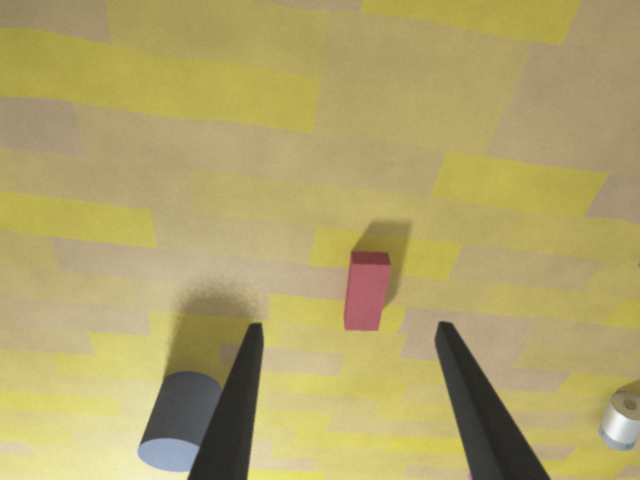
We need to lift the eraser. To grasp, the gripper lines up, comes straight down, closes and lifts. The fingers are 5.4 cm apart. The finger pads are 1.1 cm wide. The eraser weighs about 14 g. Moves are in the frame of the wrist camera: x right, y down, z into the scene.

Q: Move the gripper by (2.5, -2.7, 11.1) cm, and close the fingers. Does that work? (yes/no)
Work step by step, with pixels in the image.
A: Open fingertips: (331, 242) and (422, 241)
Their height above the table: 0.4 cm
Way in: clear.
Between the pads: nothing. They close 0.4 cm to the side of it.
Answer: no
